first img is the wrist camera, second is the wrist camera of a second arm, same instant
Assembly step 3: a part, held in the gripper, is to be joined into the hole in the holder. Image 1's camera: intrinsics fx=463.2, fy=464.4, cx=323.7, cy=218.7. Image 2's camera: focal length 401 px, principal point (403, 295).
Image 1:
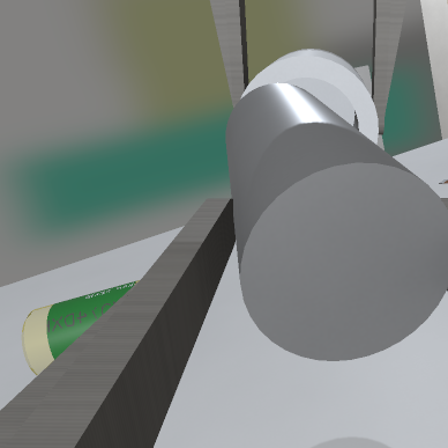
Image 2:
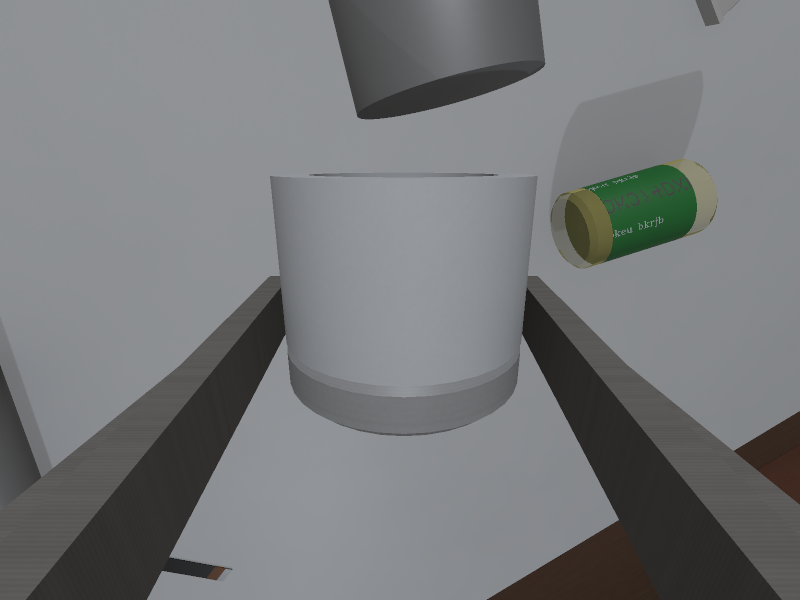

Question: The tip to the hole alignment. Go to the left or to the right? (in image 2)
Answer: left
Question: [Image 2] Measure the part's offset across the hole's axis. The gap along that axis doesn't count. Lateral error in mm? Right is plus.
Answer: 7.5 mm
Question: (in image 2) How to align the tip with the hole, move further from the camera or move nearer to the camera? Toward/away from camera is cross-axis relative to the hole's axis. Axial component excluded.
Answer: further
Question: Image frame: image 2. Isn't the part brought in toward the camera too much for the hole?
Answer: Yes
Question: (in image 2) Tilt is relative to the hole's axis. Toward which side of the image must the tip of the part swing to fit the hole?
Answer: Left
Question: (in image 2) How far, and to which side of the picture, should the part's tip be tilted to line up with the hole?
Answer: 13° to the left
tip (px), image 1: (279, 138)
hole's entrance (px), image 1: (306, 131)
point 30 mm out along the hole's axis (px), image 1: (301, 156)
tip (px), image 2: (447, 93)
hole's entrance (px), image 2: (403, 174)
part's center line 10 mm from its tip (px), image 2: (435, 28)
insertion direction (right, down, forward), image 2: [0.00, 0.95, 0.31]
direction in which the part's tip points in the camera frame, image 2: [0.23, 0.93, 0.30]
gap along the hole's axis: 13.2 mm
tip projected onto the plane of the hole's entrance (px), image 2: (444, 174)
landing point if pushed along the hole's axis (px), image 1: (283, 128)
